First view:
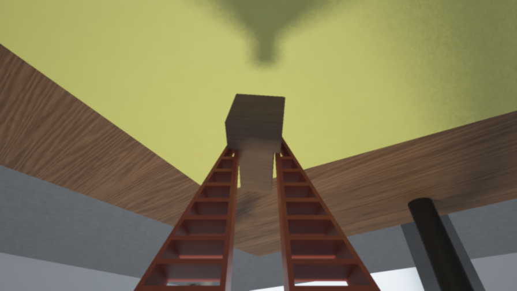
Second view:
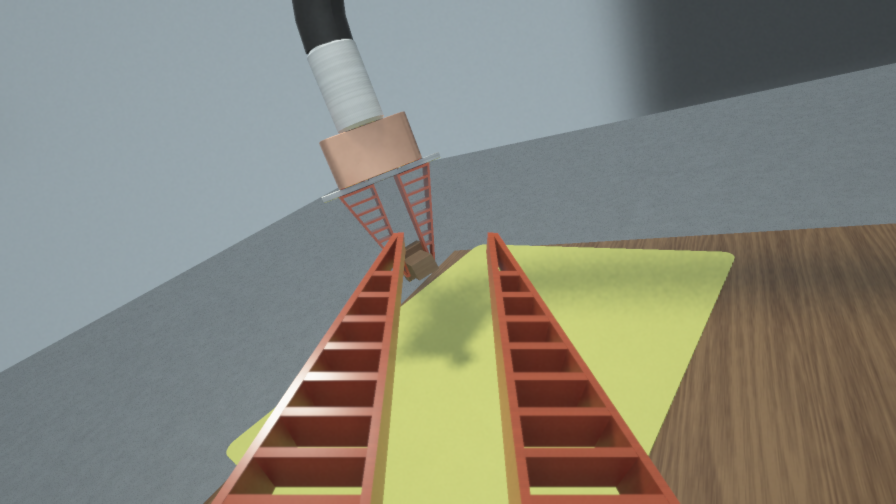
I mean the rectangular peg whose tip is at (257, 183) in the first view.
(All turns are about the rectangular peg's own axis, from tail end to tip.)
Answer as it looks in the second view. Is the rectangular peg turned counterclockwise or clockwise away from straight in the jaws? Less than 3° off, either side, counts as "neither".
Counterclockwise
